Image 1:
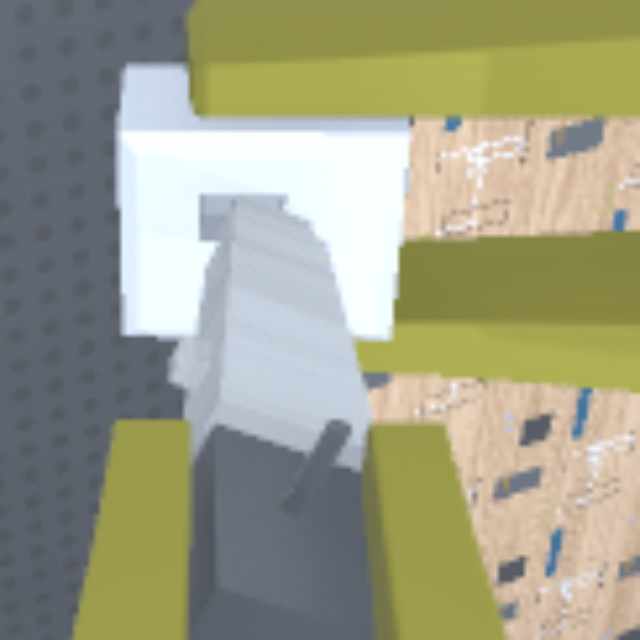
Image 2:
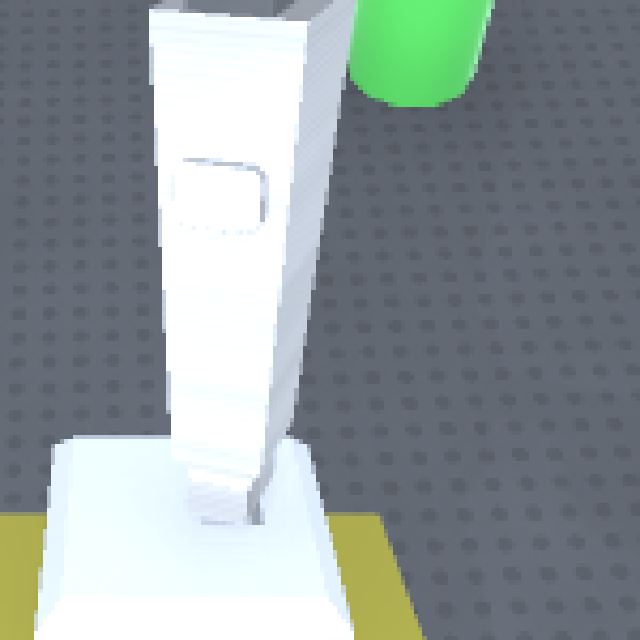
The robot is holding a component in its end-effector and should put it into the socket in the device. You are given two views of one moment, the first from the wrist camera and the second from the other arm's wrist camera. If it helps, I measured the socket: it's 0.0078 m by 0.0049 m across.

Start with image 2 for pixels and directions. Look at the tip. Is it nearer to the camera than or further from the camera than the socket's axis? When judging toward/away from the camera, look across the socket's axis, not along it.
Nearer
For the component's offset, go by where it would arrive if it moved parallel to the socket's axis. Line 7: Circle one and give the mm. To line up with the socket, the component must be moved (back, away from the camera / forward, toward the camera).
Back, away from the camera, 2 mm
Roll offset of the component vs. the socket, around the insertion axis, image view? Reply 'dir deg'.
cw 22
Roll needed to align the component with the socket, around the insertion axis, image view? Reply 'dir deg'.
ccw 22
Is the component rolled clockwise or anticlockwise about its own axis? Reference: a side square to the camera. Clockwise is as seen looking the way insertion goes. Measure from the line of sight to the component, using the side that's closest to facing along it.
Clockwise
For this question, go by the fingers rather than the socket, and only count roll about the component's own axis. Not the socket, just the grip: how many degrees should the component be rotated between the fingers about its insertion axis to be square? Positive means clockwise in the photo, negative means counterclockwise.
-22°
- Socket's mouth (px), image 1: (242, 218)
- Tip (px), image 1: (264, 226)
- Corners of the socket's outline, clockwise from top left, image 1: (200, 194), (284, 195), (282, 241), (200, 240)
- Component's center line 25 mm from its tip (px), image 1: (271, 383)
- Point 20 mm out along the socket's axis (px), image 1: (244, 337)
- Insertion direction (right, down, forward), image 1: [0.01, -0.60, 0.80]
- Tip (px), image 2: (230, 496)
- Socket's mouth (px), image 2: (228, 498)
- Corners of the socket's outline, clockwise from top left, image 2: (195, 473), (255, 473), (263, 525), (200, 525)
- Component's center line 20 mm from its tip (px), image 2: (244, 250)
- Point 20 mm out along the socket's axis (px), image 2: (241, 260)
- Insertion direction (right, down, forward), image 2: [0.00, 0.84, 0.55]
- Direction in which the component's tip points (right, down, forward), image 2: [0.00, 0.84, 0.55]
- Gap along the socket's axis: 2 mm
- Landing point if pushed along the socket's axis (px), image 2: (229, 512)
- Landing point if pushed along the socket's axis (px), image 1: (264, 218)
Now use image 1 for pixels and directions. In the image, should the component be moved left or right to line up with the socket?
Left
